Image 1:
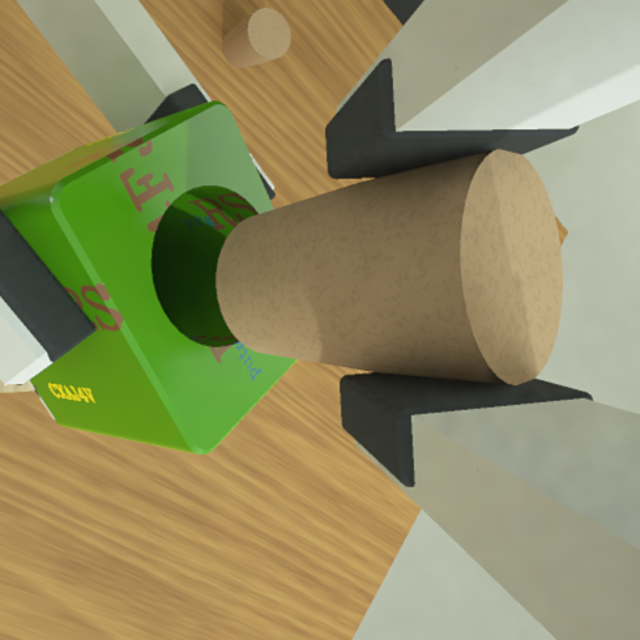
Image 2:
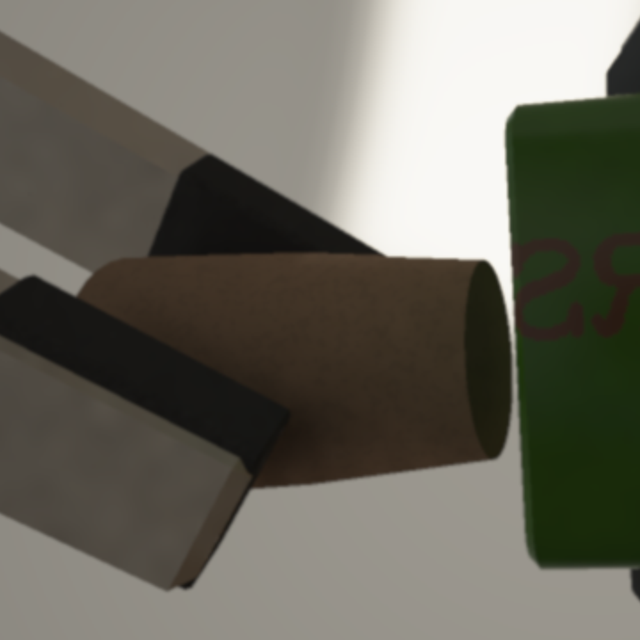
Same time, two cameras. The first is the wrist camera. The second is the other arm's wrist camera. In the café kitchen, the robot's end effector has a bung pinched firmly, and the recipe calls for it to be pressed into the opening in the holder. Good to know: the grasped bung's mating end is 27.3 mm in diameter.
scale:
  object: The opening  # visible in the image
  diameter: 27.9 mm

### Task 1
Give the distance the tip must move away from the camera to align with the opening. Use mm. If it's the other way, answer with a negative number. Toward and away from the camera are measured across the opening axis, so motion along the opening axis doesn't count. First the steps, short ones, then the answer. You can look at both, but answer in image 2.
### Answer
Image 2: tip at (491, 359), opening at (562, 349)
Image 1: tip at (269, 283), opening at (219, 266)
Let g be the gap along the axis, d the offset away from image 2's camera, and s the offset downward in image 2
s ≈ 0.7 mm
In image 2 it looks 8.3 mm out along the axis: 0.99 g - 0.17 d = 8.3
In image 1 it looks 3.7 mm across the axis (down is positive): 0.89 d - 0.46 s = 3.7
Solving: g = 9.2 mm, d = 4.5 mm
Answer: -4.5
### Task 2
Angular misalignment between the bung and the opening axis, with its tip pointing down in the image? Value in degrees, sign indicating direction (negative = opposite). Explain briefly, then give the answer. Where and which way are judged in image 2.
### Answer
Tip at (491, 359)
30 mm back along its center line: (246, 371)
If it were straight, that would be at (247, 371)
The difference has a component of 0.5 px down in the image
At about 8.36 px/mm, that's 0.5 / 8.36 = 0.1 mm
Its rear end leans asin(0.1 / 30) = 0° that way
Answer: 0
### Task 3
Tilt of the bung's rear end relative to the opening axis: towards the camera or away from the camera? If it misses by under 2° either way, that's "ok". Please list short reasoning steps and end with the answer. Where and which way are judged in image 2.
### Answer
Tip at (491, 359)
30 mm back along its center line: (246, 371)
If it were straight, that would be at (247, 371)
The difference has a component of 1.2 px towards the camera
At about 4.35 px/mm, that's 1.2 / 4.35 = 0.3 mm
Its rear end leans asin(0.3 / 30) = 1° that way, so its tip points away from the camera
Answer: ok
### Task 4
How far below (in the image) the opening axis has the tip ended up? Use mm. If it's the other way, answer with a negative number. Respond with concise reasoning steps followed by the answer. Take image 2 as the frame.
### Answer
Tip at (491, 359), opening at (562, 349)
Gap along the axis ≈ 9.1 mm
Pushed straight in, it lands at (569, 355)
Its miss has a component of 6.0 px down in the image
Scale that way ≈ 8.95 px/mm
Offset = 6.0 / 8.95 = 0.7 mm
Answer: +0.7
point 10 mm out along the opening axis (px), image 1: (259, 262)
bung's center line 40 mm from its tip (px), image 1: (494, 268)
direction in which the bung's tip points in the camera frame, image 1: [-0.75, 0.05, 0.66]
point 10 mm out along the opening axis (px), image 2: (473, 354)
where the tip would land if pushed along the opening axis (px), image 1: (232, 285)
